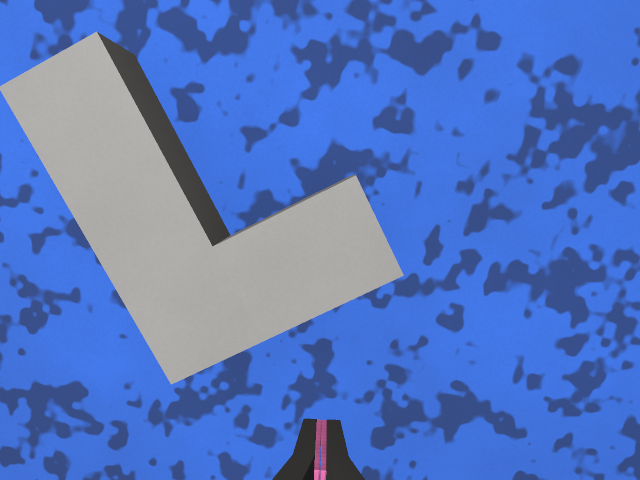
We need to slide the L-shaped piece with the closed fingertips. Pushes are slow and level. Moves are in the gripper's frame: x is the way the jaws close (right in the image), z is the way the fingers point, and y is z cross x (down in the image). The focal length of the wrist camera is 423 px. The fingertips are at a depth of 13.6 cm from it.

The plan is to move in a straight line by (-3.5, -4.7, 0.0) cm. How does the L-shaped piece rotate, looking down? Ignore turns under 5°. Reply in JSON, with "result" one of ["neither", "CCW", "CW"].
{"result": "CW"}
